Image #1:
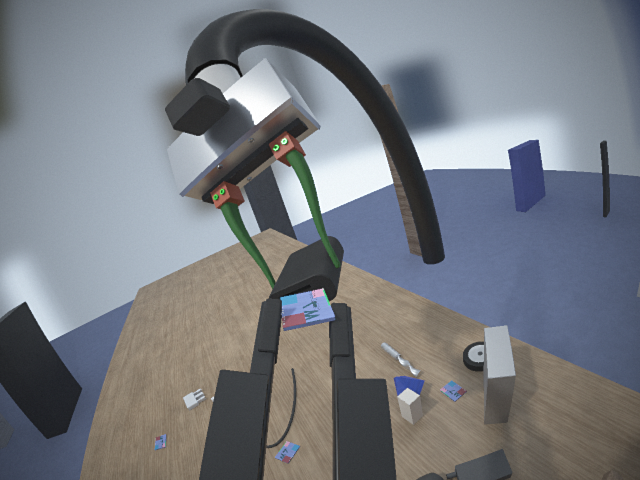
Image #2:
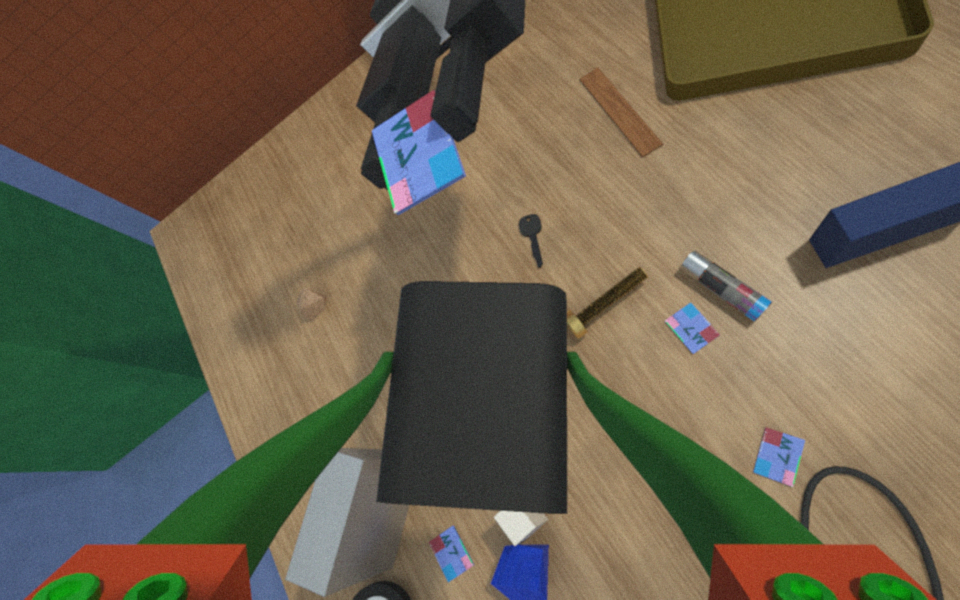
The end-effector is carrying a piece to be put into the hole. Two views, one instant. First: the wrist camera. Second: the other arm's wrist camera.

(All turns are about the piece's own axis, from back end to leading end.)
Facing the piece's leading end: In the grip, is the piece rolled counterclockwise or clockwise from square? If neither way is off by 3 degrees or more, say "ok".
clockwise
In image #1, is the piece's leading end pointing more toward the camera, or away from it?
away
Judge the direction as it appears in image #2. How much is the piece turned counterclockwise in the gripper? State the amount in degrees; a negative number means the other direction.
-14
